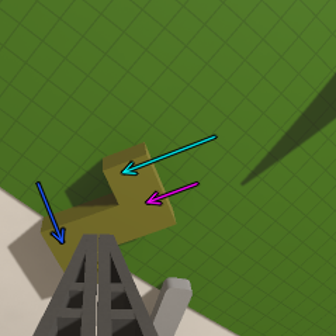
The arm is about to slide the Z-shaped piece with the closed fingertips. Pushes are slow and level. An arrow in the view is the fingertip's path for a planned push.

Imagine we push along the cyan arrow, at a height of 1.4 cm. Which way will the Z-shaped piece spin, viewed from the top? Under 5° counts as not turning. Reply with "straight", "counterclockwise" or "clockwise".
counterclockwise
